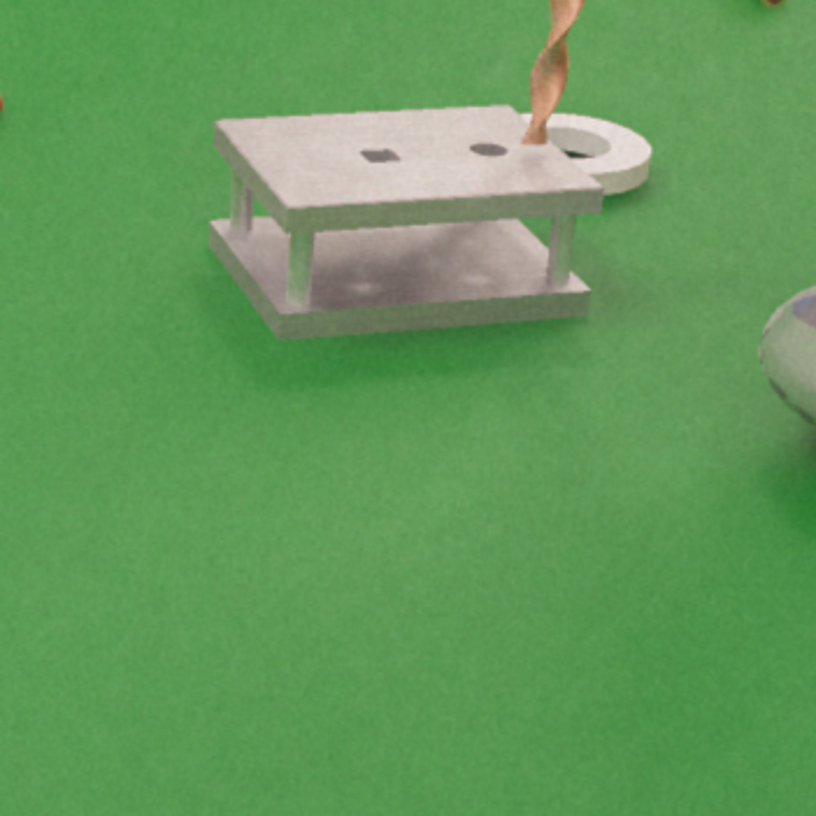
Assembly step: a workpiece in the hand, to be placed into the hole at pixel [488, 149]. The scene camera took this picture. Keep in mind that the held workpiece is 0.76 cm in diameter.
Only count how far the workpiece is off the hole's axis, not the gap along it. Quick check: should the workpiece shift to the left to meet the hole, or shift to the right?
It should shift to the left.
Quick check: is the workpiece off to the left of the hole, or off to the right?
It's off to the right.
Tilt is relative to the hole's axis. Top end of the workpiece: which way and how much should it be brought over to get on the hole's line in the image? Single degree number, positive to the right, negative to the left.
-6.3°
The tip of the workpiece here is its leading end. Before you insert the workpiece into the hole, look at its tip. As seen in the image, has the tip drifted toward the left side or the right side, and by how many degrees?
The left side, 6.3 degrees
